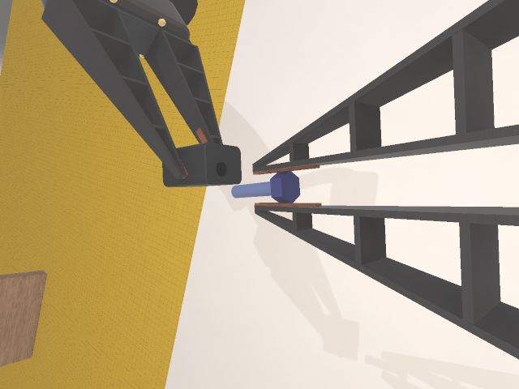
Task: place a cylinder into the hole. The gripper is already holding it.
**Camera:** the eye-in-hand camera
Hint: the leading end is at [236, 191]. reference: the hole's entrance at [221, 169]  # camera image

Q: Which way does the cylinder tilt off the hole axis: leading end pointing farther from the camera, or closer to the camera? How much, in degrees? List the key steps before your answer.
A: If it were straight, the cylinder would be seen about 49° from end-on
It's seen about 41° from end-on
Its back end leans 49 - 41 = 8° closer to the camera, so its leading end points farther from the camera
=> farther, 8°

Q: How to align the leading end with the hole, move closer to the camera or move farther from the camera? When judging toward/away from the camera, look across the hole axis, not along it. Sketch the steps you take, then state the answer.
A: Leading end at [236, 191], hole at [221, 169]
Gap along the axis ≈ 7.0 mm
Pushed straight in, it lands at [225, 192]
Its miss has a component of 2.2 px farther from the camera
Scale that way ≈ 1.37 px/mm
Offset = 2.2 / 1.37 = 1.6 mm
=> closer

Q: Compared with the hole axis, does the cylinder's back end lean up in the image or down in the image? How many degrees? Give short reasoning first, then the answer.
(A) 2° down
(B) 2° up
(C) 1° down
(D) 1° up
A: Leading end at [236, 191]
30 mm back along its center line: [283, 187]
If it were straight, that would be at [288, 189]
The difference has a component of 2.6 px up in the image
At about 2.34 px/mm, that's 2.6 / 2.34 = 1.1 mm
Its back end leans asin(1.1 / 30) = 2° that way, so its leading end points down in the image
=> B
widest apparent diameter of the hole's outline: 16 px
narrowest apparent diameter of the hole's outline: 11 px
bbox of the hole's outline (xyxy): [216, 161, 226, 177]
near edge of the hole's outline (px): [216, 169]
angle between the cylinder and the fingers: 8°
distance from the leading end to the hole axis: 11.7 mm
